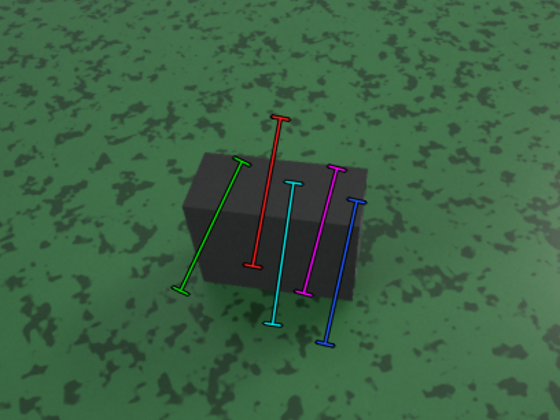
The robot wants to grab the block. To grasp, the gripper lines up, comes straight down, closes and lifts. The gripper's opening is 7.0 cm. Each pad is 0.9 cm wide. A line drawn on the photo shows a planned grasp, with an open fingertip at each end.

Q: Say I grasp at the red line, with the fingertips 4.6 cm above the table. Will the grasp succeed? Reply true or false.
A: false
